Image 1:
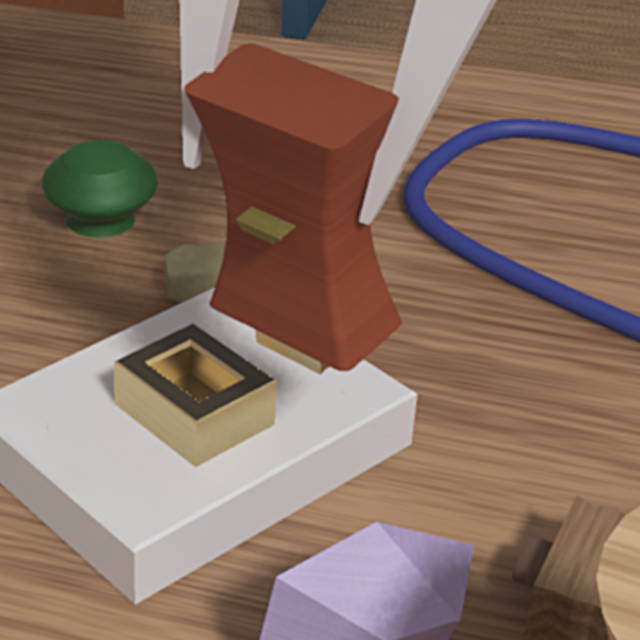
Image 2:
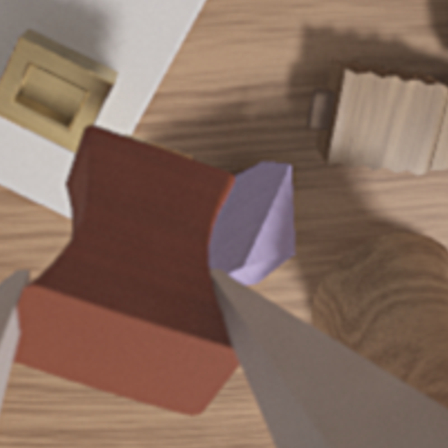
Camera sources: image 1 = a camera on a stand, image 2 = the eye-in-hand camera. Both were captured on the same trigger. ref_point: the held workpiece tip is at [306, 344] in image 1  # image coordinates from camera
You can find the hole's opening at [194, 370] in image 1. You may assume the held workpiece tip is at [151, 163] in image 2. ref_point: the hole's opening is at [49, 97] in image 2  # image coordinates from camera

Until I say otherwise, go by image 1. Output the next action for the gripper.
Swing the held workpiece's tail end 5.9 deg right and 6.1 deg away from the camera, pivoting on its tip. Turn it 8.1 deg clockwise, as seen from its tail end. Move the held workpiece 26 mm left and 20 mm away from the camera. Then slide it straight in.
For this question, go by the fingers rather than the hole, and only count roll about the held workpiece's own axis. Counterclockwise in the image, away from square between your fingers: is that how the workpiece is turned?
No
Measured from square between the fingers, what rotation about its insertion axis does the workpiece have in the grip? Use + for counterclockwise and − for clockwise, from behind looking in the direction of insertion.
-16.9°
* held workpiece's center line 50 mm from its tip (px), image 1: [293, 164]
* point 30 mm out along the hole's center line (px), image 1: [196, 268]
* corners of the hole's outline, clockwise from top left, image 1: [149, 362], [190, 342], [240, 377], [199, 398]
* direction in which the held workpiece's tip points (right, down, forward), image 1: [0.14, 0.74, 0.66]
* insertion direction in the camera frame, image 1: [0.03, 0.80, 0.59]
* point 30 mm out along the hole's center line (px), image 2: [28, 131]
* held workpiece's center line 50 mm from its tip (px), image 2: [130, 292]
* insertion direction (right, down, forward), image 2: [0.10, -0.43, 0.90]
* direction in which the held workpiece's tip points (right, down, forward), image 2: [0.16, -0.54, 0.83]
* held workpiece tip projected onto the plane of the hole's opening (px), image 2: [152, 132]
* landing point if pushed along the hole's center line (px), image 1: [300, 427]
